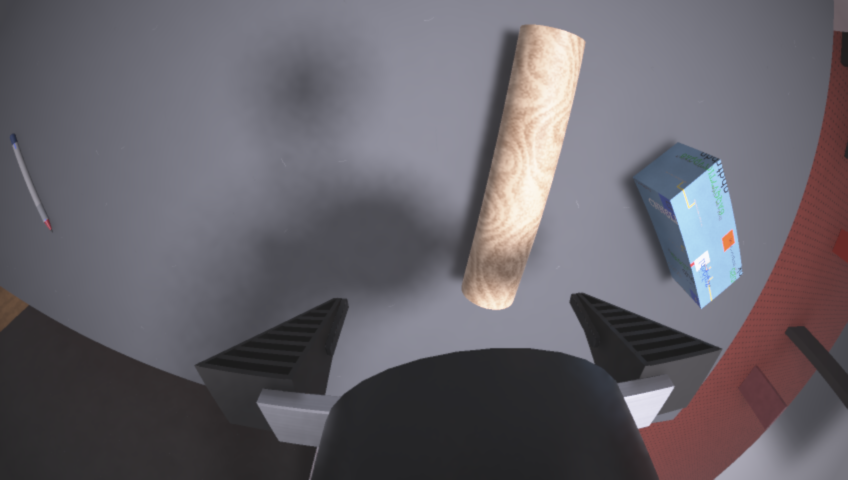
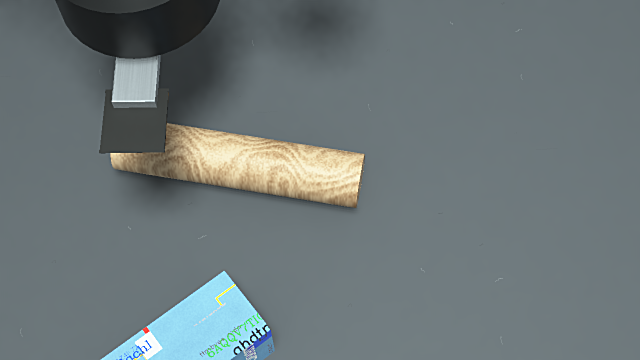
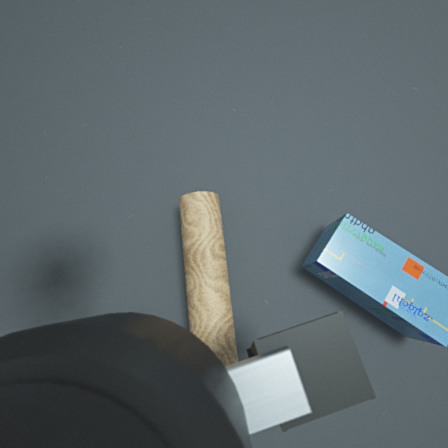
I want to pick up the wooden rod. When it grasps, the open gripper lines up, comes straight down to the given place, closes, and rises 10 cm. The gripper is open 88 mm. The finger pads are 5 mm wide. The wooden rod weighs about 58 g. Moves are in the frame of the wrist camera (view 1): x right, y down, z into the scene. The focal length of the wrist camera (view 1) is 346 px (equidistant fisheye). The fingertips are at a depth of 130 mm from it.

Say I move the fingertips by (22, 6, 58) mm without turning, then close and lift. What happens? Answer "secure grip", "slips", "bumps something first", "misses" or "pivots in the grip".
slips

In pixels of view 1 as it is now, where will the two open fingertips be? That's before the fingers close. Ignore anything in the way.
(409, 294) and (563, 289)

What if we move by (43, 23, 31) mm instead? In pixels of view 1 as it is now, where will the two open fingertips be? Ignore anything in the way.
(450, 338) and (615, 328)

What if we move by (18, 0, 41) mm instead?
(400, 288) and (568, 284)

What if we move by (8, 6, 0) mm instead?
(369, 316) and (586, 310)

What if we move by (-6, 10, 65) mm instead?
(362, 298) and (514, 296)
